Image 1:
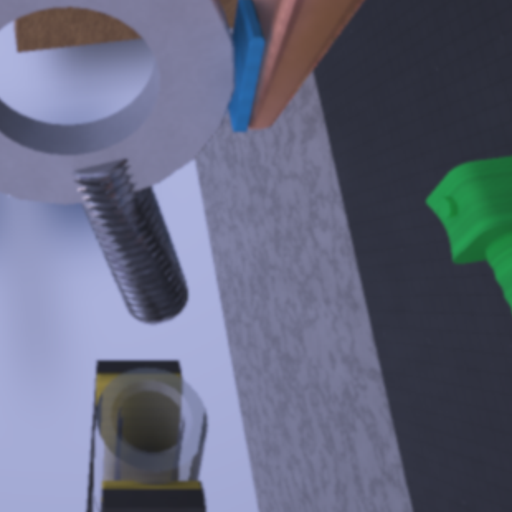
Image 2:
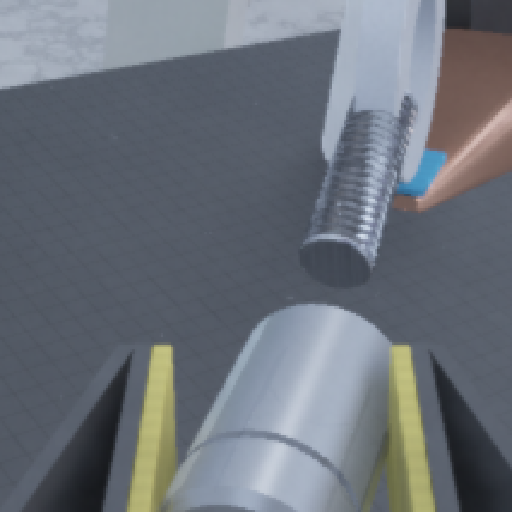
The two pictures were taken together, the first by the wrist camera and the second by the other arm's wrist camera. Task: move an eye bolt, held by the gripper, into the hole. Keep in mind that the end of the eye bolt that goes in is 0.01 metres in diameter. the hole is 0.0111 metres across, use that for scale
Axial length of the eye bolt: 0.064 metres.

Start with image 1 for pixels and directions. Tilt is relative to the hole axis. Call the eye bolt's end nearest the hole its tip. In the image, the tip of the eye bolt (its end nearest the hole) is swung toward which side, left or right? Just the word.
right

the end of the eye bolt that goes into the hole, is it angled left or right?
right

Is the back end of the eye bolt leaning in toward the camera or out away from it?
toward

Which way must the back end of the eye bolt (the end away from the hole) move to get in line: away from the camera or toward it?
Away from the camera

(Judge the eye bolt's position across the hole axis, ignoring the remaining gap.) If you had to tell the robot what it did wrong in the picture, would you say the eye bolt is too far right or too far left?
I'd say it's too far left.

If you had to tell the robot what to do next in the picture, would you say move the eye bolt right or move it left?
I'd say move it right.

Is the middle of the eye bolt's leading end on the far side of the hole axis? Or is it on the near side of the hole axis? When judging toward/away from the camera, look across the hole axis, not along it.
far side

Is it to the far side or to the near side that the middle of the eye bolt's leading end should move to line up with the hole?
near side
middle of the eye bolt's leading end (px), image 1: [157, 298]
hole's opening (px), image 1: [151, 416]
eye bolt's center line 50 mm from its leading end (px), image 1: [52, 34]
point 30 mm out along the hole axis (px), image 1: [163, 298]
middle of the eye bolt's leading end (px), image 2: [335, 264]
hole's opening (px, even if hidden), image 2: [323, 376]
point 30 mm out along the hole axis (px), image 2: [377, 249]
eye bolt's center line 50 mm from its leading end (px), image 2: [410, 29]
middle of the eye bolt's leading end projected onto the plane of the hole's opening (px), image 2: [284, 370]
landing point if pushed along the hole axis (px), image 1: [148, 392]

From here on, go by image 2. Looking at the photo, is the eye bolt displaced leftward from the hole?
Yes
